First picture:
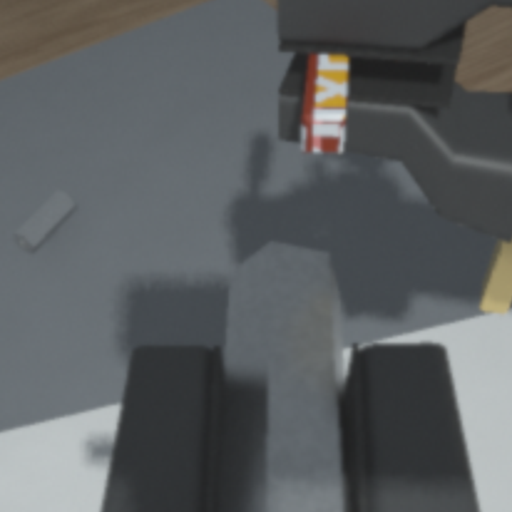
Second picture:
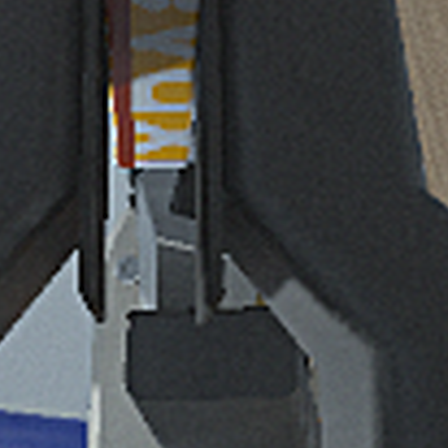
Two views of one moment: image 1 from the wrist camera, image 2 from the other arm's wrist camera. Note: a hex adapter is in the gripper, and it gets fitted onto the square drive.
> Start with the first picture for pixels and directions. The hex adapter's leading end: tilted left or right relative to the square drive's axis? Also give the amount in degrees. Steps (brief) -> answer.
Leading end at (285, 281)
30 mm back along its center line: (285, 474)
If it were straight, that would be at (264, 472)
The difference has a component of 21.3 px right
At about 8.9 px/mm, that's 21.3 / 8.9 = 2.4 mm
Its back end leans asin(2.4 / 30) = 5° that way, so its leading end points left
=> 5 degrees left
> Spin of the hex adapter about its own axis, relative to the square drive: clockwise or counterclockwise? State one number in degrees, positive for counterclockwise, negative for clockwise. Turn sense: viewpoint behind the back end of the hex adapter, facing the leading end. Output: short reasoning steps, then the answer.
Across its leading end, its midline runs from (238, 291) to (334, 272)
Matched to the square drive, that would run from (236, 282) to (335, 281)
So it's rolled about 14° counterclockwise
=> 14
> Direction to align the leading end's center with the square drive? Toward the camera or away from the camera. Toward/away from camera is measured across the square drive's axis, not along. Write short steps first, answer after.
The first picture: leading end at (285, 281), square drive at (322, 137)
The second picture: leading end at (204, 192), square drive at (151, 137)
Let g be the gap along the axis, d the offset away from the first picture's camera, and s the offset to the right in the first picture
s ≈ -3.3 mm
In the first picture it looks 18.4 mm out along the axis: 0.55 g + 0.84 d + 0.02 s = 18.4
In the second picture it looks 5.9 mm across the axis (right is positive): 1.0 d + 0.05 s = 5.9
Solving: g = 24.3 mm, d = 6.1 mm
=> toward
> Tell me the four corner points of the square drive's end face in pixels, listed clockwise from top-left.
(305, 121), (341, 121), (339, 153), (304, 153)
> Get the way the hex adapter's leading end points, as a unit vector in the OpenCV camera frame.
[0.05, -0.83, 0.55]
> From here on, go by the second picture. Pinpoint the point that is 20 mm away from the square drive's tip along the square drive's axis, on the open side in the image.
(151, 210)
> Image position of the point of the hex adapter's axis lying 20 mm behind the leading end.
(199, 259)
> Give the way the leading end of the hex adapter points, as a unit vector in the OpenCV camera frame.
[-0.06, -0.58, -0.81]
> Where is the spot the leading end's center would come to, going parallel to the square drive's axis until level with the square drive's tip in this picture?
(216, 101)
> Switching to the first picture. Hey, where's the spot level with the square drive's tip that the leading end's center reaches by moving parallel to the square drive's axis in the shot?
(297, 171)
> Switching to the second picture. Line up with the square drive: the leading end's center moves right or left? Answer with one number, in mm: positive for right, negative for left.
-5.6
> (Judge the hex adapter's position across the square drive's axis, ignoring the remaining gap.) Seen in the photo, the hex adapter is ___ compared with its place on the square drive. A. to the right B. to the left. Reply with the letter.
A
